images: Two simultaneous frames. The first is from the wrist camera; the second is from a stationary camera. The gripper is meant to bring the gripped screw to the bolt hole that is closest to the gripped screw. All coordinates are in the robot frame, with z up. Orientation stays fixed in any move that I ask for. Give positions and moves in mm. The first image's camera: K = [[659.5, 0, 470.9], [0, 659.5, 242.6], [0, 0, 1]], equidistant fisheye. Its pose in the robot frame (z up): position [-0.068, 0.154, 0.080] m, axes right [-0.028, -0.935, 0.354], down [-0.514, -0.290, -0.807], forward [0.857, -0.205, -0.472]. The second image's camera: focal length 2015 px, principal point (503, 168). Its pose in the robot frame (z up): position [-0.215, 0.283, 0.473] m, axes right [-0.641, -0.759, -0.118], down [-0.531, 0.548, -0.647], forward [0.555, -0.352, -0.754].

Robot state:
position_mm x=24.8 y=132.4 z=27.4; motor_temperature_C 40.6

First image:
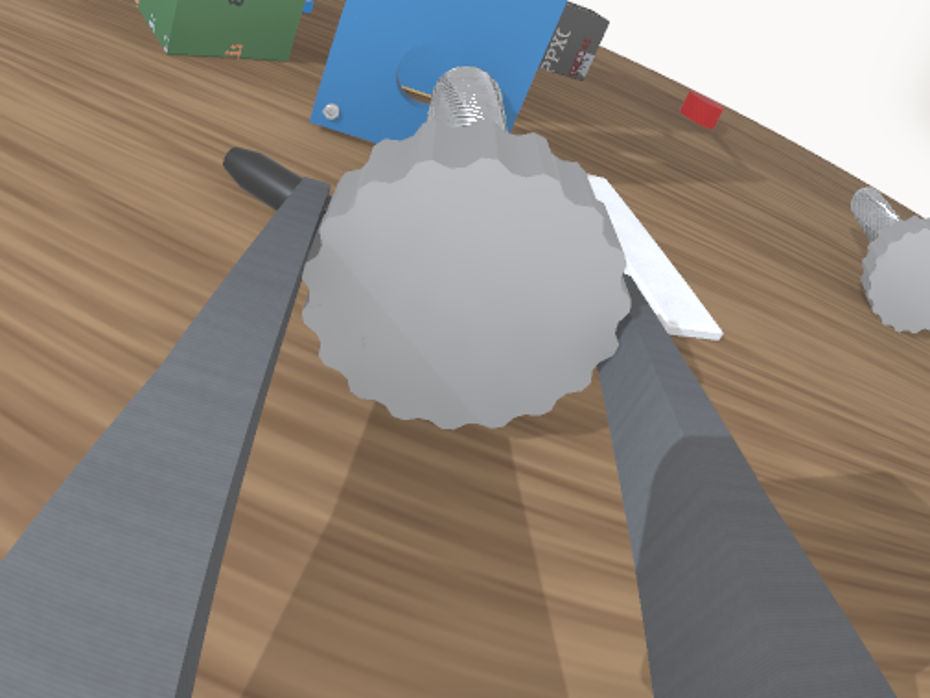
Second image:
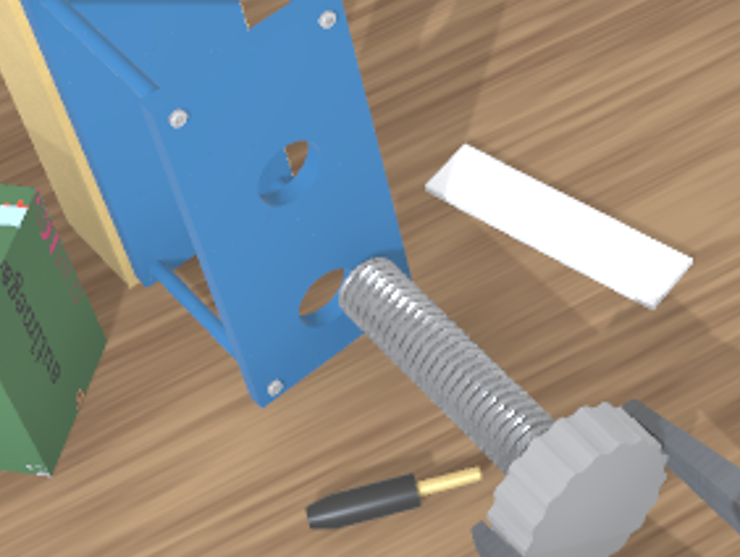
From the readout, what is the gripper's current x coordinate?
24.8

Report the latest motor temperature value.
40.6 C

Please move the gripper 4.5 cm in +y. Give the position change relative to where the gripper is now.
x=0.0 y=45.0 z=0.0
